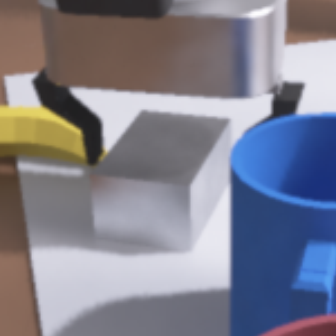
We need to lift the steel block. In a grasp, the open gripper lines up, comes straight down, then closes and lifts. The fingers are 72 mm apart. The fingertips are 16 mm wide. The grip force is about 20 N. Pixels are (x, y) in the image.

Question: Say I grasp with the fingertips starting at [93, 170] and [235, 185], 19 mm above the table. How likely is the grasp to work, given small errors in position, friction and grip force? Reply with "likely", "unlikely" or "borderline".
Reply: likely
